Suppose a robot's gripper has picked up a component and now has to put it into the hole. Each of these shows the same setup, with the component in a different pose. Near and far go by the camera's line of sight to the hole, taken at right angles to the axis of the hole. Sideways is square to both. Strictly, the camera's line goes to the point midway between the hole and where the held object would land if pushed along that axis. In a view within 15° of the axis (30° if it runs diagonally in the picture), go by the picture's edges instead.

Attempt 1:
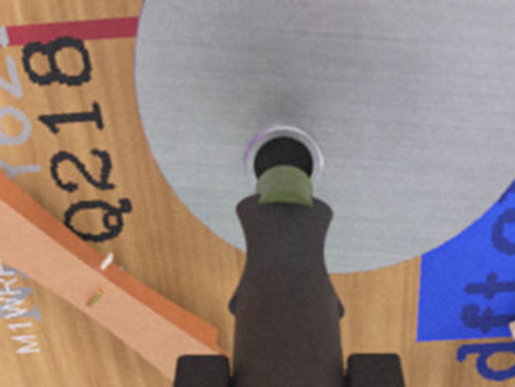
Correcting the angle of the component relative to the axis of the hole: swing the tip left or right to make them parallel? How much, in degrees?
0 degrees
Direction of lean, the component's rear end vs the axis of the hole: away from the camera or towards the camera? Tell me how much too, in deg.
0 degrees

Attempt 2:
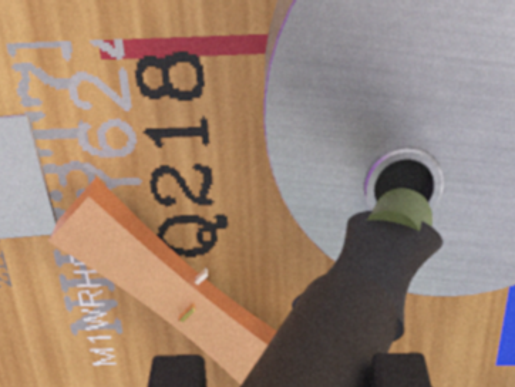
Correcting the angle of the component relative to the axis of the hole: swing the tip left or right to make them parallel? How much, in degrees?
17 degrees left
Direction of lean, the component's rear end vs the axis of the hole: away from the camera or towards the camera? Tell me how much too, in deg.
9 degrees towards

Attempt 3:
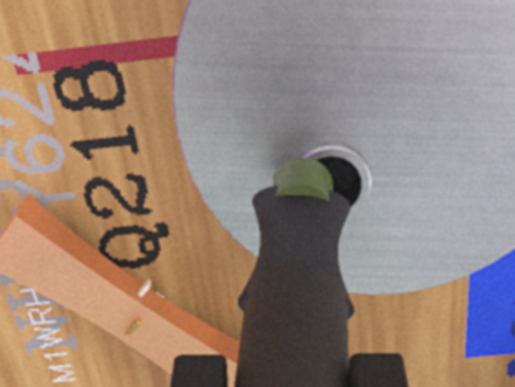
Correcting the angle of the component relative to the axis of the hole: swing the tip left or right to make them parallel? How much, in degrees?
3 degrees left
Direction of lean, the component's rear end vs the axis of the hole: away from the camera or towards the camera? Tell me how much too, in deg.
1 degree away

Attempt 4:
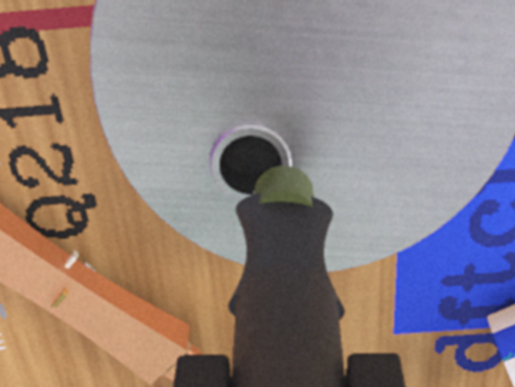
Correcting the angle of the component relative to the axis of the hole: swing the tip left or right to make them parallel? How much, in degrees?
1 degree left
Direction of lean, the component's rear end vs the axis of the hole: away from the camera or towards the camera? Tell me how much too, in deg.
3 degrees towards

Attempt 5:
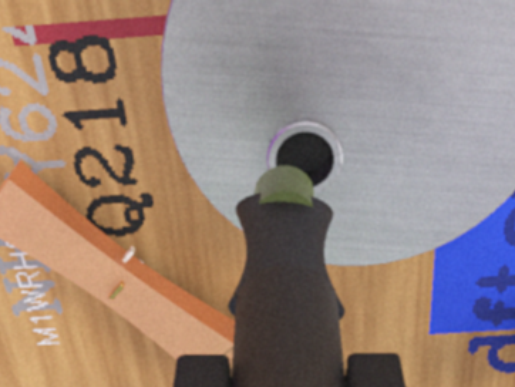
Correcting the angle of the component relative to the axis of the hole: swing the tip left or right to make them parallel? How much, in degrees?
0 degrees
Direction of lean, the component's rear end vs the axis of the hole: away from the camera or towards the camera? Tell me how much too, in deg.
0 degrees

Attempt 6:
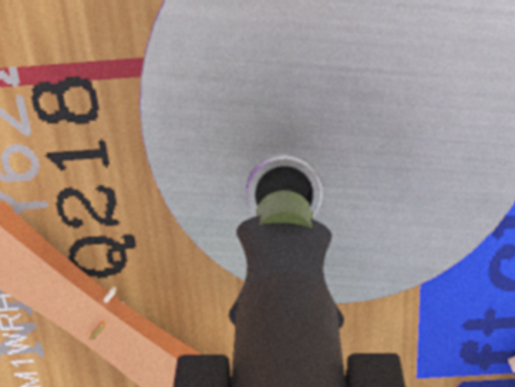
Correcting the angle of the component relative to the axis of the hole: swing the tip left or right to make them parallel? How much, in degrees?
0 degrees
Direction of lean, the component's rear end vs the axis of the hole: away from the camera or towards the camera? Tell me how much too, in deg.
0 degrees

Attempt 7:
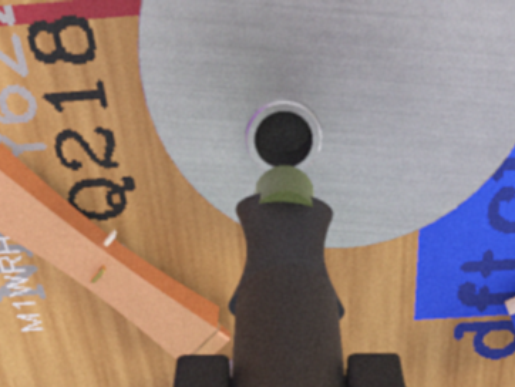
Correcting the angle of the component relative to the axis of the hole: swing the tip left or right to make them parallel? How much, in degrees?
0 degrees
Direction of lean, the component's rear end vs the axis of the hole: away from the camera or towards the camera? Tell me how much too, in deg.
0 degrees

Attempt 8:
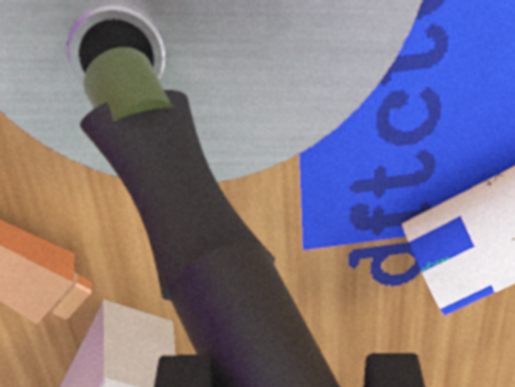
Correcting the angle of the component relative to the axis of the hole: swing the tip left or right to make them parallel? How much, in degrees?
21 degrees right
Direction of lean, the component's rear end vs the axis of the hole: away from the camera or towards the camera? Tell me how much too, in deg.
18 degrees away
